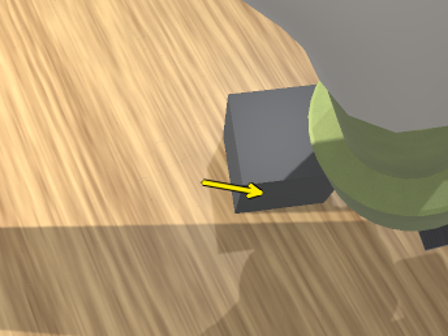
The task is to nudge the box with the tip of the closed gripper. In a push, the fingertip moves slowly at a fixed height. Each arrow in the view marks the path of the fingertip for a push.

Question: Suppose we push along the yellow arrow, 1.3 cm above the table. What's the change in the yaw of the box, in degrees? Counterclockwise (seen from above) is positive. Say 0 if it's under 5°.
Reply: 17
